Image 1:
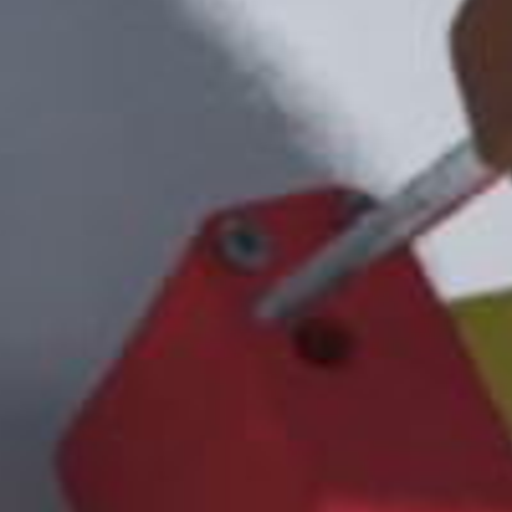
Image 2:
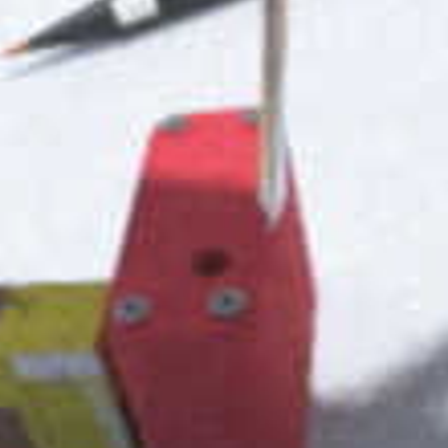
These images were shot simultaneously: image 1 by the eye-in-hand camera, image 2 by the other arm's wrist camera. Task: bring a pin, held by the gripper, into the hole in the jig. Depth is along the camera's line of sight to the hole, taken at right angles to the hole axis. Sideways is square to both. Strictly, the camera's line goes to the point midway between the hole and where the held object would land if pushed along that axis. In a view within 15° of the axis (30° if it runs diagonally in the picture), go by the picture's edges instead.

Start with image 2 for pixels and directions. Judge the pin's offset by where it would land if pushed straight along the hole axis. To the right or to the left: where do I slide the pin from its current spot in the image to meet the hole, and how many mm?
To the left, 11.1 mm

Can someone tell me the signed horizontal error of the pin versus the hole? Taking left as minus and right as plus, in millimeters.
+11.1 mm

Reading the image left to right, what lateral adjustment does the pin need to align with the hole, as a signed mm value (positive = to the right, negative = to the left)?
-11.1 mm

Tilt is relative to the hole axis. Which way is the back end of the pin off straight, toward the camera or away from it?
Away from the camera, by 13°.

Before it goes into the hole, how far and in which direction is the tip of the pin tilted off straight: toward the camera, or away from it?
13° toward the camera

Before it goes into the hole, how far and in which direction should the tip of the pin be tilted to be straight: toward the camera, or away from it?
13° away from the camera

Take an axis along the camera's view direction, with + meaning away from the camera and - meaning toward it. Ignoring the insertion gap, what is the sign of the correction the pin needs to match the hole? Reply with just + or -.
+

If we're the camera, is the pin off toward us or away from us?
toward us

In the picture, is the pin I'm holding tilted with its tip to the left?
Yes

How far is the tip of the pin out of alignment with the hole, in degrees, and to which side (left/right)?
13 degrees, left
